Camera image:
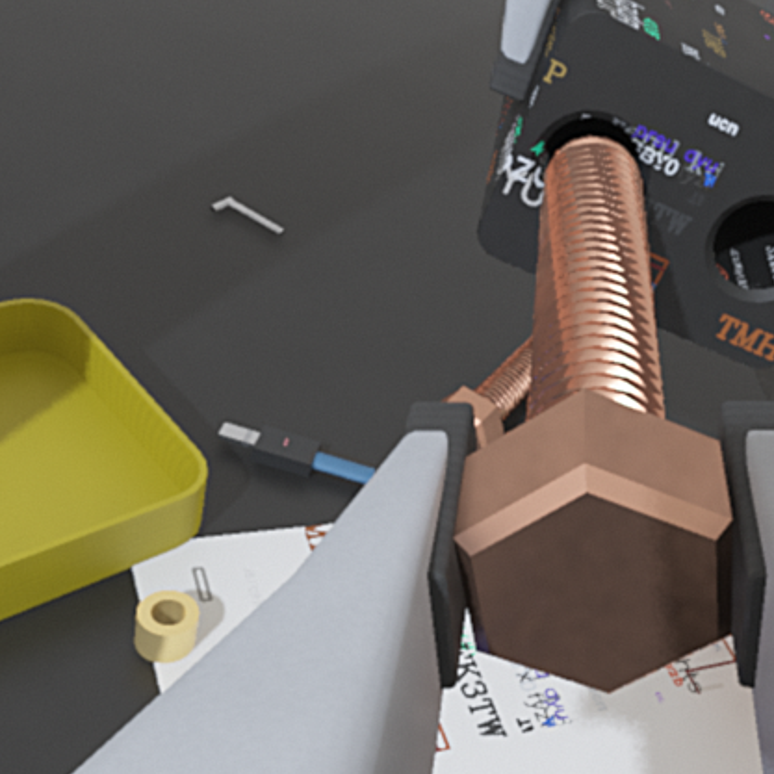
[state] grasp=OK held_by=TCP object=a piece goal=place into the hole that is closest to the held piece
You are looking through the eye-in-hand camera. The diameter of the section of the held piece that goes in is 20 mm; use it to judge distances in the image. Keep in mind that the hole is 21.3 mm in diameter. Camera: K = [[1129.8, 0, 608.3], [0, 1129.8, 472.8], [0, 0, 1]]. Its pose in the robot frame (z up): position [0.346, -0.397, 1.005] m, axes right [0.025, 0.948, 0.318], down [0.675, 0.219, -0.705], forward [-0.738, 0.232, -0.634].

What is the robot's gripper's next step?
It's lined up and straight, so slide it straight in.
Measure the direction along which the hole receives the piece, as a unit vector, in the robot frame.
[-0.99, 0.05, -0.10]
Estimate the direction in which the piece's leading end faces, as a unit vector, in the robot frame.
[-0.99, 0.04, -0.10]
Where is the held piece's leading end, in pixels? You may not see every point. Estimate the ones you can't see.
(592, 182)
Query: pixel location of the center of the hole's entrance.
(590, 170)
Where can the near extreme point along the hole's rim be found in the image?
(590, 120)
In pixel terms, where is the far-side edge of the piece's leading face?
(592, 224)
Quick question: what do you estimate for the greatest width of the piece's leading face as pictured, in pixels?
89 px
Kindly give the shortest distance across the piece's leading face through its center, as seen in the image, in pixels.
85 px
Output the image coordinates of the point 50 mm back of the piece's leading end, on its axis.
(594, 299)
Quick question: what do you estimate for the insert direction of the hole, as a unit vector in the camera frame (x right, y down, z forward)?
[-0.01, -0.59, 0.81]
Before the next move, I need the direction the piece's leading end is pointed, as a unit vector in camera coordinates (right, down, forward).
[-0.02, -0.60, 0.80]
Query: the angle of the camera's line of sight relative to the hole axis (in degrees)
21°
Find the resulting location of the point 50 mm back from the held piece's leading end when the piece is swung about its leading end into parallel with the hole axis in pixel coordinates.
(593, 296)
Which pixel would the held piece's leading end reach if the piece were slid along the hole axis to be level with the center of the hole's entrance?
(592, 168)
